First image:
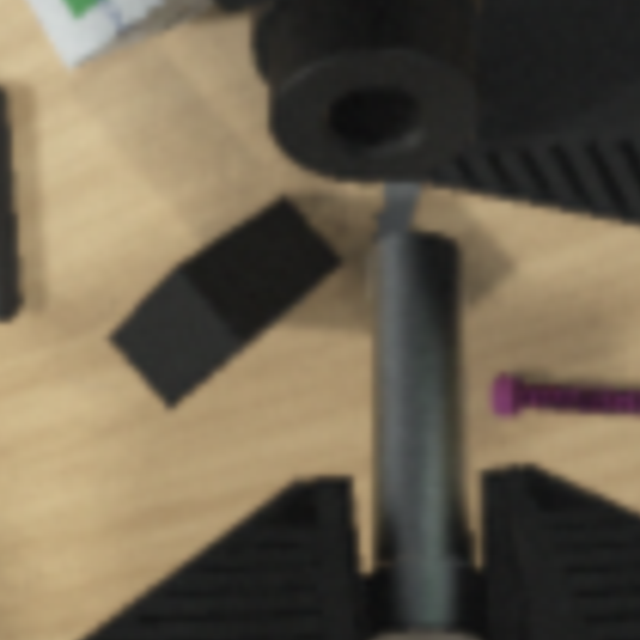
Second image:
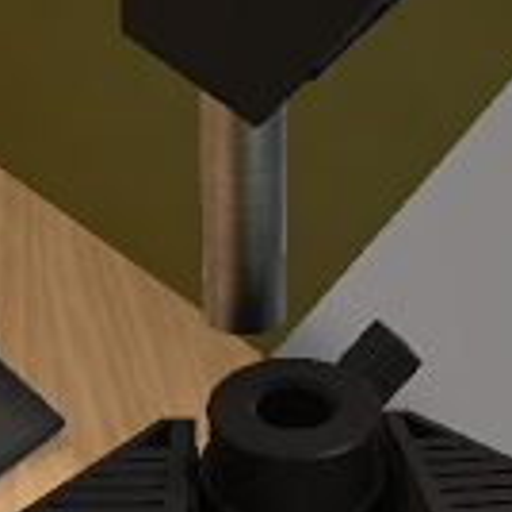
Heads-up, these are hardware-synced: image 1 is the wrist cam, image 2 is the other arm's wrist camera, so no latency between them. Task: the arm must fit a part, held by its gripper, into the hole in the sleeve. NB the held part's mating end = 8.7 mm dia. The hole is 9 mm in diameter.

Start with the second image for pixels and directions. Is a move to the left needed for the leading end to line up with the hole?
no
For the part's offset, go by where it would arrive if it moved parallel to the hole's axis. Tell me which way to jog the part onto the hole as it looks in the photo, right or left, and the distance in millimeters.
Right, 5.7 millimeters
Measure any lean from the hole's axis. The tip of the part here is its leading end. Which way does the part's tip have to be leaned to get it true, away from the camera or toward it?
Away
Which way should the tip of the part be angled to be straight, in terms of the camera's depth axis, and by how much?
Away from the camera, 3°
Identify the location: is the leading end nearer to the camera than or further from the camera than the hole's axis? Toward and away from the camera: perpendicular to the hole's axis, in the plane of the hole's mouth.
nearer
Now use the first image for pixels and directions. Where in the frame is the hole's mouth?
(375, 123)
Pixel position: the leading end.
(416, 255)
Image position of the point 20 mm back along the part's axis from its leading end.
(421, 449)
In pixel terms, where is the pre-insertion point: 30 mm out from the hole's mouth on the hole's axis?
(394, 401)
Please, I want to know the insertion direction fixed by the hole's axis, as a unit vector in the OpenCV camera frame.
[-0.01, -0.86, 0.51]
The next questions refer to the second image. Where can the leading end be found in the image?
(244, 316)
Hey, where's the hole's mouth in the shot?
(294, 402)
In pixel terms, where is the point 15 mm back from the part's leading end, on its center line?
(243, 184)
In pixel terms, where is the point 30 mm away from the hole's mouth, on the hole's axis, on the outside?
(299, 155)
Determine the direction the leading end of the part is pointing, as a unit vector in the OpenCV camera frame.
[0.03, 0.88, 0.48]
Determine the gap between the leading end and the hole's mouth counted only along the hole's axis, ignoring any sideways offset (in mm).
12.1
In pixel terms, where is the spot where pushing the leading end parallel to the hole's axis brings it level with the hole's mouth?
(245, 408)
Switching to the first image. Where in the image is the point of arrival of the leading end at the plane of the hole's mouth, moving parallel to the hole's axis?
(407, 153)
